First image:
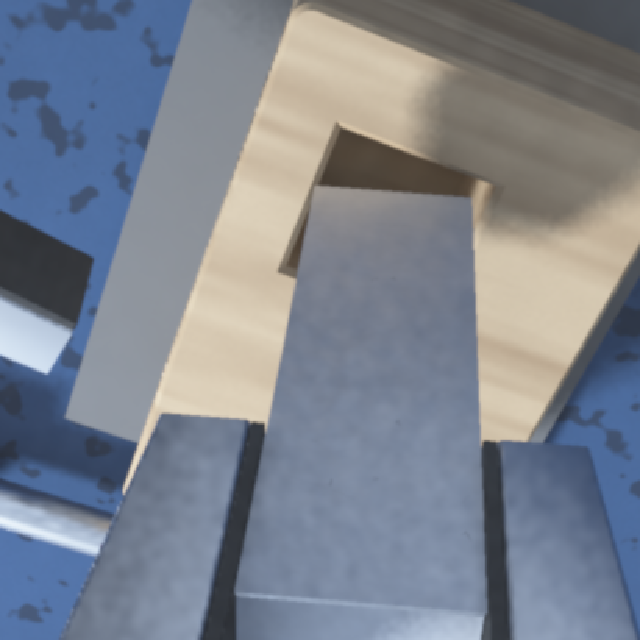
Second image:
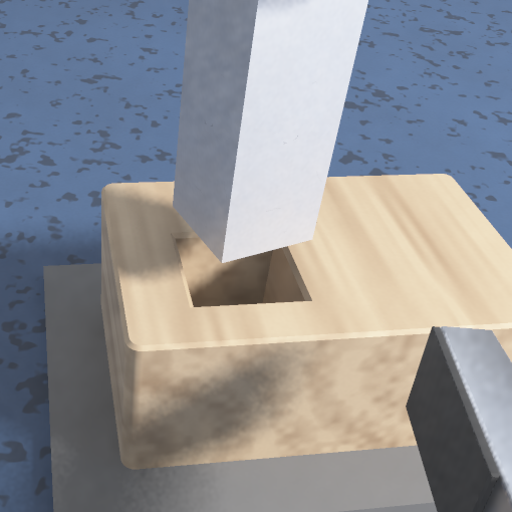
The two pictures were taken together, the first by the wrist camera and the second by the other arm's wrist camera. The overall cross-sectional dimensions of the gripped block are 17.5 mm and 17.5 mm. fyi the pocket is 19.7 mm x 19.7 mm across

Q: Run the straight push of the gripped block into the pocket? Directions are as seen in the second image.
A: No. Twist the gripped block 18° clockwise, as seen from its rear end. Then slide it straight in.

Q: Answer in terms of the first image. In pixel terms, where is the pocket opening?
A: (388, 230)

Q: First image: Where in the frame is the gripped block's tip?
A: (387, 261)

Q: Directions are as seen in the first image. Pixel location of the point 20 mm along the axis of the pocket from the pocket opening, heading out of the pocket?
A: (380, 313)

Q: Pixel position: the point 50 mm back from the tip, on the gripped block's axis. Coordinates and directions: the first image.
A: (365, 543)

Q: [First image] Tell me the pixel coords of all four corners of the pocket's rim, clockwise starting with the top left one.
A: (340, 129), (496, 189), (431, 322), (285, 269)

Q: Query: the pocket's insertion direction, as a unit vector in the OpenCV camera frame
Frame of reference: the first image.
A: [0.07, -0.57, 0.82]

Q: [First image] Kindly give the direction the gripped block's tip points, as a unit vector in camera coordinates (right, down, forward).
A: [0.06, -0.57, 0.82]

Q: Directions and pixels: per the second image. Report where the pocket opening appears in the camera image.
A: (238, 265)

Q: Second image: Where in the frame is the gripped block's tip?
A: (240, 223)

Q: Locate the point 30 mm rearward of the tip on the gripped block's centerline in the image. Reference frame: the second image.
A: (267, 52)

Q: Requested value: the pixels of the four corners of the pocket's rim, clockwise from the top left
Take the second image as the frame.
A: (175, 235), (276, 231), (306, 297), (194, 304)

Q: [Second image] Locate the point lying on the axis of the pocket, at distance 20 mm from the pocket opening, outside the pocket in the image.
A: (253, 167)

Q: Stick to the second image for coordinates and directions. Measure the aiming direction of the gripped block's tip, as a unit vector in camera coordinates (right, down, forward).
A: [-0.06, 0.76, 0.65]

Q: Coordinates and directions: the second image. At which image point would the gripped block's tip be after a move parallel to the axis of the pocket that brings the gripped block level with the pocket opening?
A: (234, 265)

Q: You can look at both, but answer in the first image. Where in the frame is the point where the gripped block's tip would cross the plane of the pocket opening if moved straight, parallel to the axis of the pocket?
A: (390, 225)

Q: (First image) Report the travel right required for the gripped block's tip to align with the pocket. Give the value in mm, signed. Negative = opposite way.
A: 0
